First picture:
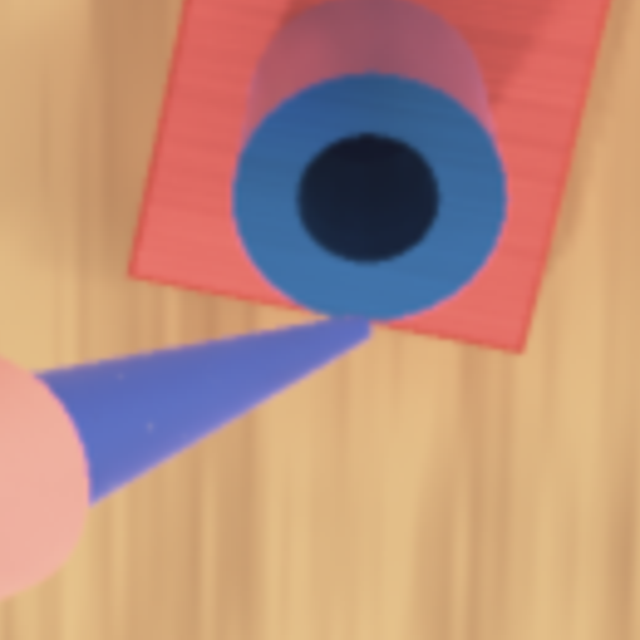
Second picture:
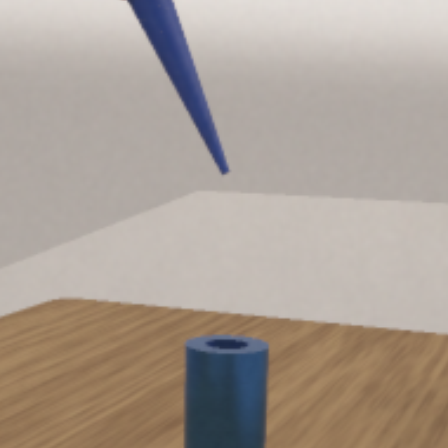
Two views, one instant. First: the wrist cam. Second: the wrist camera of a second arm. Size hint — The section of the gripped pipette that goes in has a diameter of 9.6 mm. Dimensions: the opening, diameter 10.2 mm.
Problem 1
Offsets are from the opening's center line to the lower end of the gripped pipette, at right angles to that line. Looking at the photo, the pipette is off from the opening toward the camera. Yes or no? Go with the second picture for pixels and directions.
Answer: Yes
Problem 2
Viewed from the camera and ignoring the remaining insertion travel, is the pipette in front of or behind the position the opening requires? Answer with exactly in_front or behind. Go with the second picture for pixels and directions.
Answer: in_front
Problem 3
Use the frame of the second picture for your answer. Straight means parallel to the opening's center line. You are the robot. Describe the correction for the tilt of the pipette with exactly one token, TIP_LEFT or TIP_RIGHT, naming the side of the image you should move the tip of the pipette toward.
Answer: TIP_LEFT
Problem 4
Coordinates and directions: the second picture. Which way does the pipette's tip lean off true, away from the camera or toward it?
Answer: Toward
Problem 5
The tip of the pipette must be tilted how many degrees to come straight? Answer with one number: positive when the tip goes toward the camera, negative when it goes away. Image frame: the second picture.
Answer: -10°
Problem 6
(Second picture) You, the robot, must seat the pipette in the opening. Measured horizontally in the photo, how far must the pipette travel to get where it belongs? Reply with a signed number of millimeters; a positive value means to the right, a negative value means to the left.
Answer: +1.1 mm
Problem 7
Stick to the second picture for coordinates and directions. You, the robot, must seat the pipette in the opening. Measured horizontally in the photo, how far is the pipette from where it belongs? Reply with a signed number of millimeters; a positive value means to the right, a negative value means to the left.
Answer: -1.1 mm
